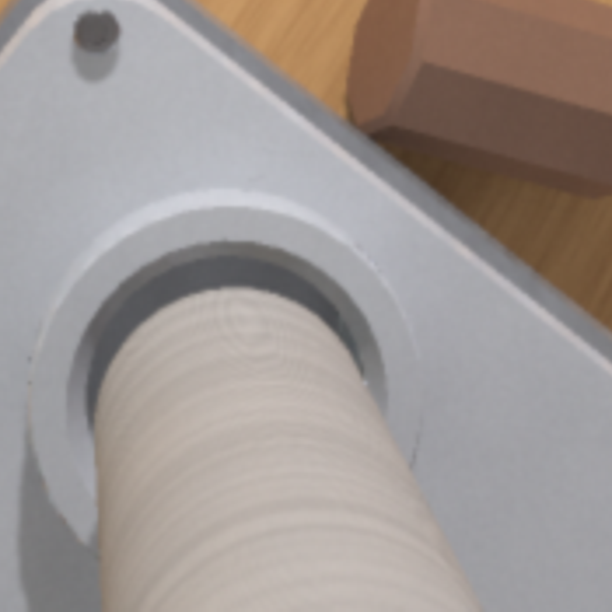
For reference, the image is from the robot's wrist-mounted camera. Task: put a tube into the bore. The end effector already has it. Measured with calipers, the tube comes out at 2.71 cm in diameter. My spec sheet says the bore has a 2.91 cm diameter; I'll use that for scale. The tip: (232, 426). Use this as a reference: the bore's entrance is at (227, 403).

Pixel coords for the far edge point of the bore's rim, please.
(265, 541)
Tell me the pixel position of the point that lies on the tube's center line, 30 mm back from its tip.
(265, 551)
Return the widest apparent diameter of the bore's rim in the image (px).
289 px
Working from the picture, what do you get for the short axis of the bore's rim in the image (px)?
279 px
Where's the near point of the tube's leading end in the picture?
(196, 294)
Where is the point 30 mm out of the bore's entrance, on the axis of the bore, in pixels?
(258, 513)
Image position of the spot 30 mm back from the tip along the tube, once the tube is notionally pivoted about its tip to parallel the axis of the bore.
(264, 547)
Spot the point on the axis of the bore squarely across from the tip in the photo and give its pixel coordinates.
(234, 425)
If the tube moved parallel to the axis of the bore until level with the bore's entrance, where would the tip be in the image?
(226, 404)
